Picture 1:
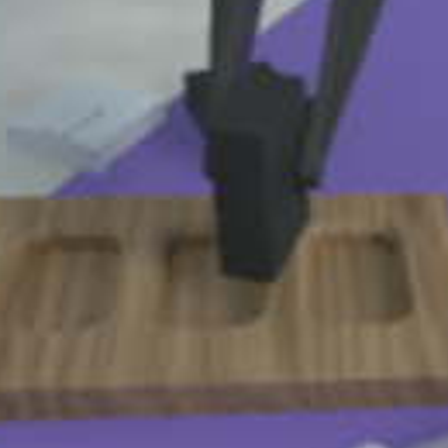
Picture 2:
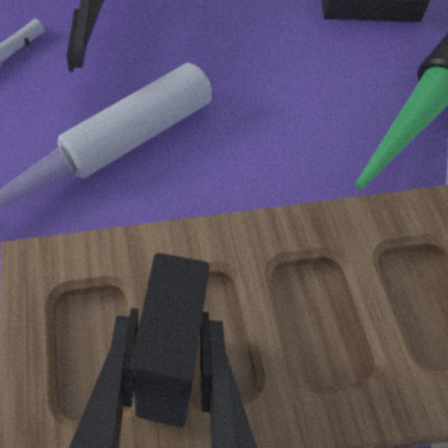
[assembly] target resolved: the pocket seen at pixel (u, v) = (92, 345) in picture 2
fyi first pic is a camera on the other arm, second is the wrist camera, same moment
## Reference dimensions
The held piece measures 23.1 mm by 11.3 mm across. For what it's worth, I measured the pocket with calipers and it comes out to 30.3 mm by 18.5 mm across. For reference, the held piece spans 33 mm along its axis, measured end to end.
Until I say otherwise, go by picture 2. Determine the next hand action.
Twist the held piece 19° counterclockwise, as seen from its tail end. Move the held piece 17 mm left and 9 mm away from the camera. Then guide it straight in.

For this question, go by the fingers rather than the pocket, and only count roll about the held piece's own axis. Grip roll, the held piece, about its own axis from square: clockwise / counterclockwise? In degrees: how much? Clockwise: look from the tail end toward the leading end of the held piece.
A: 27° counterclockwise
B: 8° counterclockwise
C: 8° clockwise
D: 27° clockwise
C
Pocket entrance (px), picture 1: (354, 269)
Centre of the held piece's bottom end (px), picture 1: (266, 245)
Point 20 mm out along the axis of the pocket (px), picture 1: (356, 182)
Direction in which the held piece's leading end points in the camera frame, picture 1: [-0.04, 0.83, 0.56]
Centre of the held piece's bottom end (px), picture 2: (168, 368)
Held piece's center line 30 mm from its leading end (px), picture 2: (171, 318)
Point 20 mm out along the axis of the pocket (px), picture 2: (83, 315)
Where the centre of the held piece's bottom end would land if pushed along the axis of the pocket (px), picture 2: (168, 369)
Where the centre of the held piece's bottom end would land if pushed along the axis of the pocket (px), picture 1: (266, 248)
